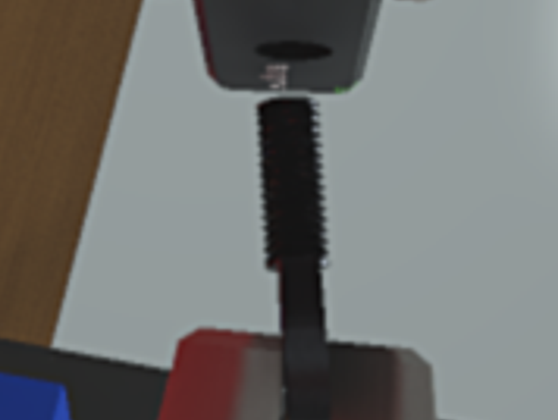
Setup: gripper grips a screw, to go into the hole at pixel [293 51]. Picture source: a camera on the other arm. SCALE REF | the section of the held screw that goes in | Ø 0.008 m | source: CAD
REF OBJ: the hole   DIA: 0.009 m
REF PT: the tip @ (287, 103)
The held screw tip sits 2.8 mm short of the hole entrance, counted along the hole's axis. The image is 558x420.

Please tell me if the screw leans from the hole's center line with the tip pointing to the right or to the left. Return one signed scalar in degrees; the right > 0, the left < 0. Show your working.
Tip at (287, 103)
30 mm back along its center line: (303, 358)
If it were straight, that would be at (282, 360)
The difference has a component of 21.0 px to the right
At about 8.75 px/mm, that's 21.0 / 8.75 = 2.4 mm
Its tail end leans asin(2.4 / 30) = 5° that way, so its tip points to the left
Answer: -5
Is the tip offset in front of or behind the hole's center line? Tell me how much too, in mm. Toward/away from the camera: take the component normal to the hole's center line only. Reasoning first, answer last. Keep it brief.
Tip at (287, 103), hole at (293, 51)
Gap along the axis ≈ 2.8 mm
Pushed straight in, it lands at (287, 80)
Its miss has a component of 29.8 px away from the viewer
Scale that way ≈ 1.98 px/mm
Offset = 29.8 / 1.98 = 15.1 mm
Answer: behind, 15.1 mm
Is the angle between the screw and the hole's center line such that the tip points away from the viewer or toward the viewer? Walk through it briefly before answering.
If it were straight, the screw would be seen about 78° from end-on
It's seen about 74° from end-on
Its tail end leans 78 - 74 = 4° toward the viewer, so its tip points away from the viewer
Answer: away
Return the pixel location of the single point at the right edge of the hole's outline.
(333, 52)
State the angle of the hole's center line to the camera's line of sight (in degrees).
76 degrees
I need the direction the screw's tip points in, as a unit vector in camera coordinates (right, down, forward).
[-0.04, -0.92, 0.40]
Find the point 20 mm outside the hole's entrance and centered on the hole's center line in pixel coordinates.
(289, 231)
